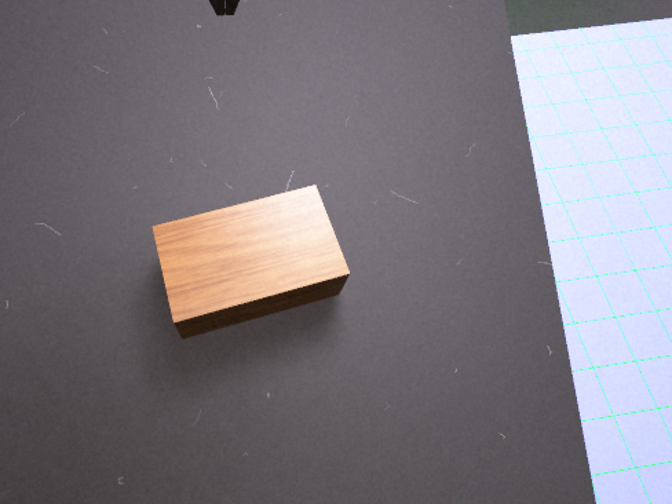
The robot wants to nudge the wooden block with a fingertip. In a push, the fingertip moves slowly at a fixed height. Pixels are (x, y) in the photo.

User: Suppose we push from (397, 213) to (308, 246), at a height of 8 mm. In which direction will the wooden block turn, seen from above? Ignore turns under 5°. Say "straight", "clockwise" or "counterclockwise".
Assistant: straight
